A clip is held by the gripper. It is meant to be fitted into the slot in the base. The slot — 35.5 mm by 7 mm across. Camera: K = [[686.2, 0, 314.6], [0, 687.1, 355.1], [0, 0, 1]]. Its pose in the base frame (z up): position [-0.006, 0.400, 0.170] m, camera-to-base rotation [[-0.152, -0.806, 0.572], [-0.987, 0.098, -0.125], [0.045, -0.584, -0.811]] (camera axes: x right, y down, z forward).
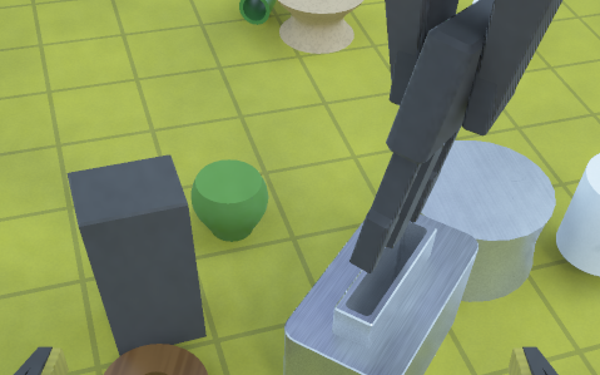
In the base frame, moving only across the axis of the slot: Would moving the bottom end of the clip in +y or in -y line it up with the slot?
-y
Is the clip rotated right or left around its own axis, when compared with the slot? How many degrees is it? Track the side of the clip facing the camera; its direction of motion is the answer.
0°
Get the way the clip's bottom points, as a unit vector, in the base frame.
[-0.11, 0.25, -0.96]
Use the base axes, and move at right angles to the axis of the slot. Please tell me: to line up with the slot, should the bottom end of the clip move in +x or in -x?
+x
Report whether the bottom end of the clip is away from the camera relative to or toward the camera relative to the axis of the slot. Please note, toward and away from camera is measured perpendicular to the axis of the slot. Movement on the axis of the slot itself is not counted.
toward
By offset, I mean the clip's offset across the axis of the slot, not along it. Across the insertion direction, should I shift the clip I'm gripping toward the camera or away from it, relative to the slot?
I should shift it away from the camera.
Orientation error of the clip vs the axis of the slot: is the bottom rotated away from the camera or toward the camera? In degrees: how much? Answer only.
toward, 11°
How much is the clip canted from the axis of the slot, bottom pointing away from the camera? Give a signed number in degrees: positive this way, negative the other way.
-11
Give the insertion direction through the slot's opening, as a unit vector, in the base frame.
[0.00, 0.00, -1.00]
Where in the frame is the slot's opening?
(388, 265)
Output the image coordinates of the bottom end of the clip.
(386, 238)
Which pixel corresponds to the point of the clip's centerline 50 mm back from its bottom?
(480, 22)
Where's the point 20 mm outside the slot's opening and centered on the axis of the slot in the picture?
(399, 206)
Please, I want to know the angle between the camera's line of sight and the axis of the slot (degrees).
44°
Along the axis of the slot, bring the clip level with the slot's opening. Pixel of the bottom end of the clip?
(378, 280)
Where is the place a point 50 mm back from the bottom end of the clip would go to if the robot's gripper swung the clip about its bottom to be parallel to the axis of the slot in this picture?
(422, 31)
